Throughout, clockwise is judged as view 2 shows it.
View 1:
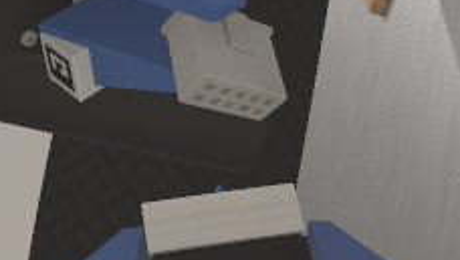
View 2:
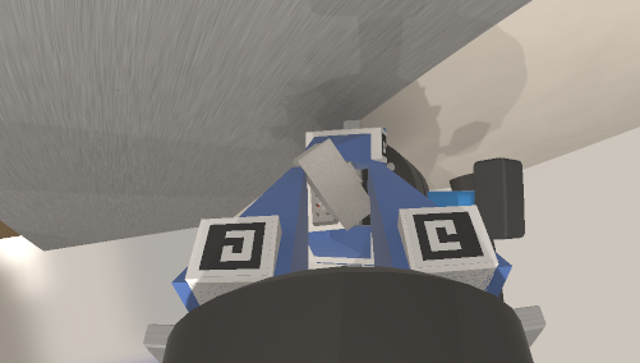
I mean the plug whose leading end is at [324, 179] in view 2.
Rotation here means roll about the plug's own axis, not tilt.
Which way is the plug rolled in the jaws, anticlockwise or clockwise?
Anticlockwise
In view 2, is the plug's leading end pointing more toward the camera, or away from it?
Away
